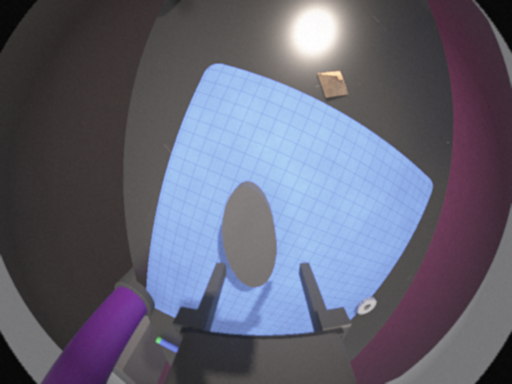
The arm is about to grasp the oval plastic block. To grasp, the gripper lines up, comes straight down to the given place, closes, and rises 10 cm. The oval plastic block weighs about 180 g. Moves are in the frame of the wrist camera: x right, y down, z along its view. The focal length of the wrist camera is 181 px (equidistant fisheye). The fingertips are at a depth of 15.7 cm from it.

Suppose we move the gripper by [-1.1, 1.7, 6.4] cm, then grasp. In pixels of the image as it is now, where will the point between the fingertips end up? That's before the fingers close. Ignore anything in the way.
[252, 260]

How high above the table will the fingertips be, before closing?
1.0 cm

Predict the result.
It's held firmly, and lifts cleanly.

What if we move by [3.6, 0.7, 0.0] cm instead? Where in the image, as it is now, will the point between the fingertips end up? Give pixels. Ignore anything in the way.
[300, 273]

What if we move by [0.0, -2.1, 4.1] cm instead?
[261, 236]

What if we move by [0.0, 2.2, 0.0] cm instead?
[262, 288]

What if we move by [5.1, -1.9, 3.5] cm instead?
[307, 238]
